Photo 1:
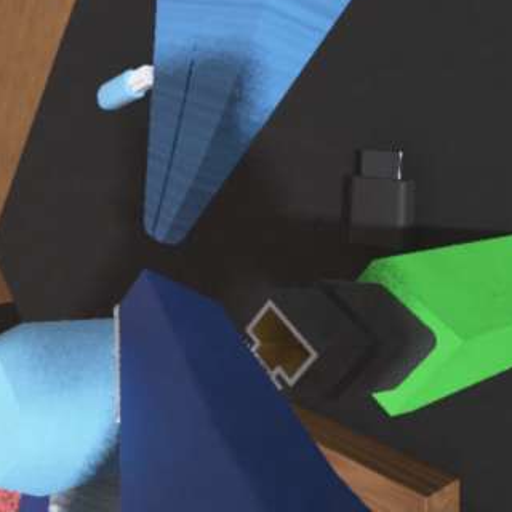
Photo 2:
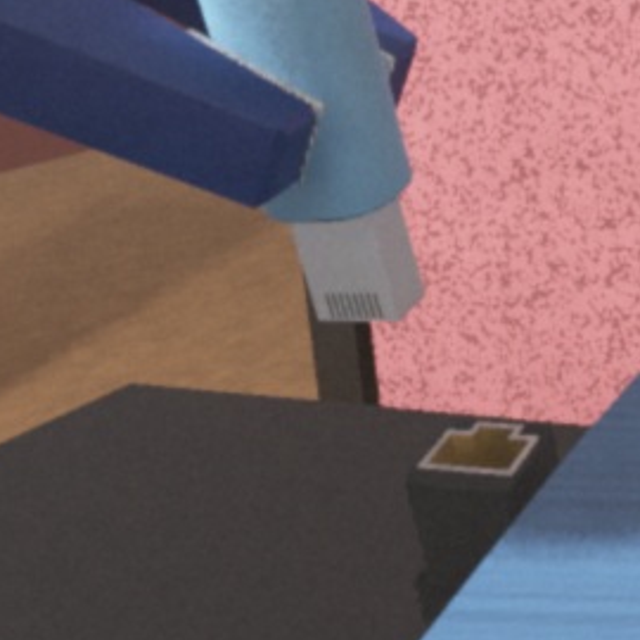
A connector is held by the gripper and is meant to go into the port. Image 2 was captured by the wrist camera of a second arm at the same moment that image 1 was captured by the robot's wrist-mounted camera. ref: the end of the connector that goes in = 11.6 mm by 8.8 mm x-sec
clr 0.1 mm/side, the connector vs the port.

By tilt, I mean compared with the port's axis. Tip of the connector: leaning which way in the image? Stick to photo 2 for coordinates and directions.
Right
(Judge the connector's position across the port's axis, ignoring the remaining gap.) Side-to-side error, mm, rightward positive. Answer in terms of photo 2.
-8.5 mm
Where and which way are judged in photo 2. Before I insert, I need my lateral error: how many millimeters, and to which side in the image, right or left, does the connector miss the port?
8.5 mm, left
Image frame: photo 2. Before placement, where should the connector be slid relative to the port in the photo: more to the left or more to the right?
It should be slid more to the right.
